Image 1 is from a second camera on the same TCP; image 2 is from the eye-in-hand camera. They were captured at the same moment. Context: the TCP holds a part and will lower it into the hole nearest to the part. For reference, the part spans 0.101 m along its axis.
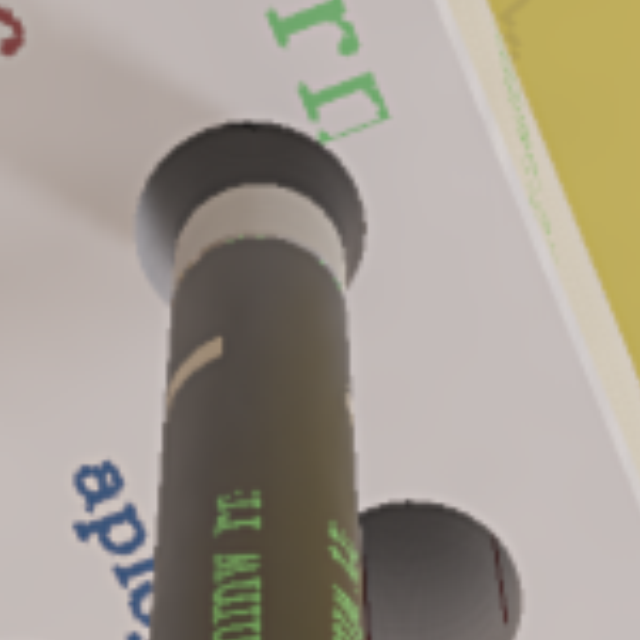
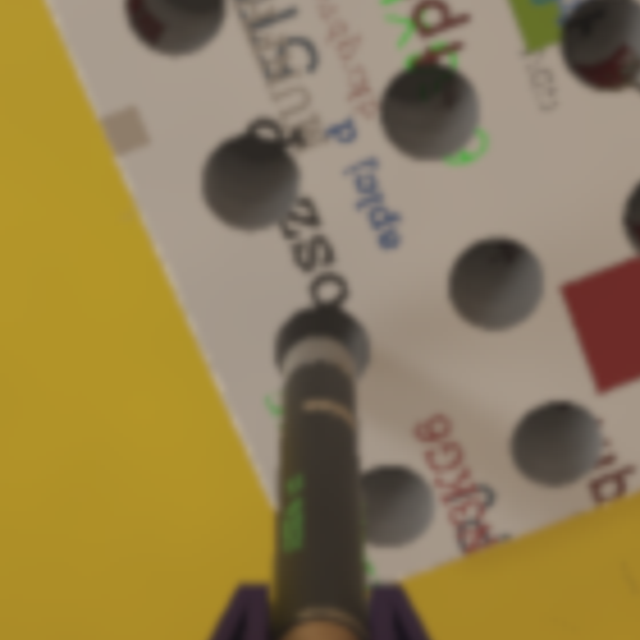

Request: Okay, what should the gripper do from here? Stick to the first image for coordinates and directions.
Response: It's lined up and straight, so guide it straight in.

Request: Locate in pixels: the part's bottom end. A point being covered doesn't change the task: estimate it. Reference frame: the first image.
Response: (259, 259)

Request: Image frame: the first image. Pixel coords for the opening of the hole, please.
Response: (250, 230)

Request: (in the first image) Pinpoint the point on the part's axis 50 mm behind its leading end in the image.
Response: (257, 621)

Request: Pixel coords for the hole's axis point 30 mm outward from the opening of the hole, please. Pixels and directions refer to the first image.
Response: (249, 415)

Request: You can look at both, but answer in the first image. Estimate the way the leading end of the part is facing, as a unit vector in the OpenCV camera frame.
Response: [0.00, -0.30, 0.95]

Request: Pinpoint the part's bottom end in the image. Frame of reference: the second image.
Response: (318, 369)

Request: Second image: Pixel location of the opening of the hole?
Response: (322, 351)

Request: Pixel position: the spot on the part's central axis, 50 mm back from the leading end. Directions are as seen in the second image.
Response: (319, 524)

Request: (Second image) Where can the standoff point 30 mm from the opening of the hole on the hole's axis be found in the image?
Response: (322, 431)

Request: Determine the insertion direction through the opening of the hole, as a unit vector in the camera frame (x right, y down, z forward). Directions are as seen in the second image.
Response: [0.00, -0.30, 0.95]

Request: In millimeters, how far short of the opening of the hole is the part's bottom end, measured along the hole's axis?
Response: 6 mm

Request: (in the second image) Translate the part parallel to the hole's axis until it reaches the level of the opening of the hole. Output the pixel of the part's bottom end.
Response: (318, 353)

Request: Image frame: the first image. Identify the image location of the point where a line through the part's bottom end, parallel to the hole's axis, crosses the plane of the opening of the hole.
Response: (259, 224)

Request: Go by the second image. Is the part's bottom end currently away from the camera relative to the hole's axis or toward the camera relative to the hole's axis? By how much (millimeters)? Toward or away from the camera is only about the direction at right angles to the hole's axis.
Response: 0 mm
